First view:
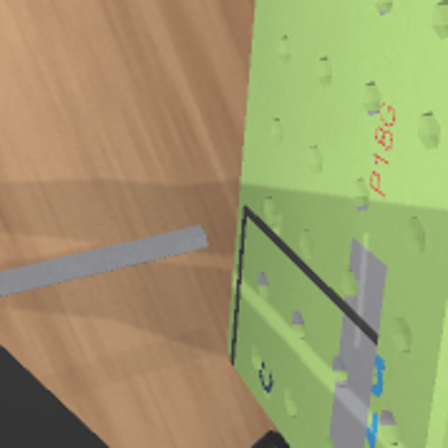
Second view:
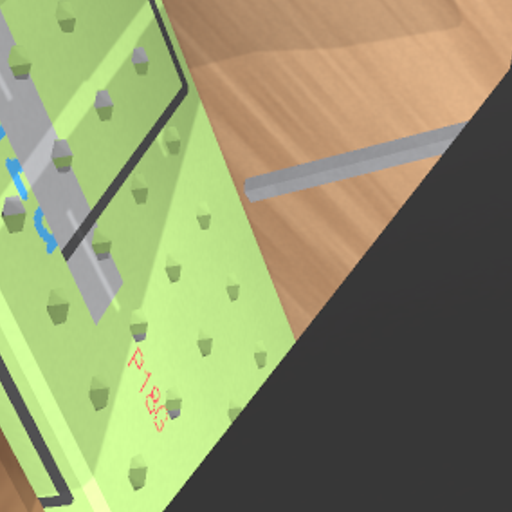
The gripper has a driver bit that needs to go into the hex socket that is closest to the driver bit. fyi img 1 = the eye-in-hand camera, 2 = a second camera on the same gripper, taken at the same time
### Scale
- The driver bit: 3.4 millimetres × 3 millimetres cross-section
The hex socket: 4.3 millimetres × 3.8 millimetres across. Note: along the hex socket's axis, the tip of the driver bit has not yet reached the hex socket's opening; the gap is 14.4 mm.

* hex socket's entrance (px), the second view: (139, 188)
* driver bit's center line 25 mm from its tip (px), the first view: (21, 279)
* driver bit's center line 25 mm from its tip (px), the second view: (429, 144)
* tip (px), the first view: (203, 236)
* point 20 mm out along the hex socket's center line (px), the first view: (157, 250)
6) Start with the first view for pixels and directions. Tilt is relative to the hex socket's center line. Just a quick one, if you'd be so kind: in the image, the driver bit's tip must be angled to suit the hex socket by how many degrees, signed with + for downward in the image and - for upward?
+11°
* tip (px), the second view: (250, 189)
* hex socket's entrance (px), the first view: (306, 244)
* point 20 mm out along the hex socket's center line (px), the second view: (290, 164)
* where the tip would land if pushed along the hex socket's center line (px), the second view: (143, 206)
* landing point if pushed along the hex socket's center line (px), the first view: (310, 232)
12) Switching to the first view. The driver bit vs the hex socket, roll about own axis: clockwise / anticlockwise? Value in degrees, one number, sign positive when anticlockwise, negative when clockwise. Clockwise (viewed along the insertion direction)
4
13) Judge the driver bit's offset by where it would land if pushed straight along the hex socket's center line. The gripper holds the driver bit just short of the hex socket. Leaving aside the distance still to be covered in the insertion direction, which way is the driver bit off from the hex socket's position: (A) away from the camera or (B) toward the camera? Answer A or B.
B
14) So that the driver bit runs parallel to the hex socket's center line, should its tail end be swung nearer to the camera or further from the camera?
further
